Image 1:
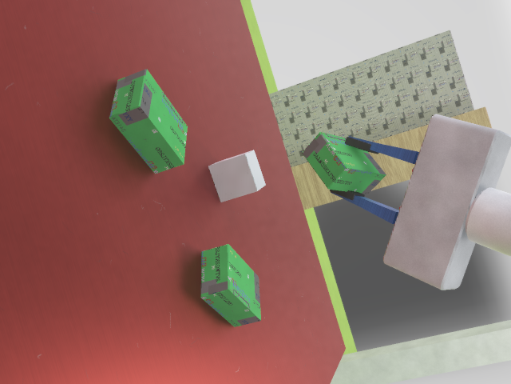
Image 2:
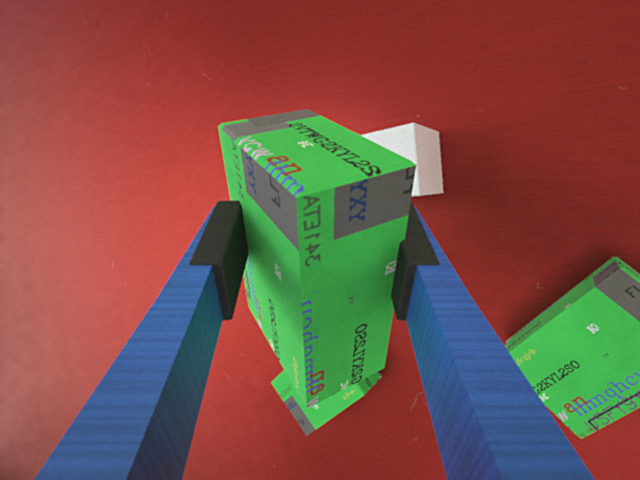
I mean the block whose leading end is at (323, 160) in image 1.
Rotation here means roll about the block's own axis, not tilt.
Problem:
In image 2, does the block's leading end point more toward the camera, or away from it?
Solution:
Away
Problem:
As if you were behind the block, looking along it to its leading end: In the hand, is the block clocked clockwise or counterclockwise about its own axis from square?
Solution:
Counterclockwise
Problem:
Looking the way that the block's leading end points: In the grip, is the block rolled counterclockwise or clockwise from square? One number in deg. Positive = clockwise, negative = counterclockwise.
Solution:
-29
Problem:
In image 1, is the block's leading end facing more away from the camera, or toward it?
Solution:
Toward
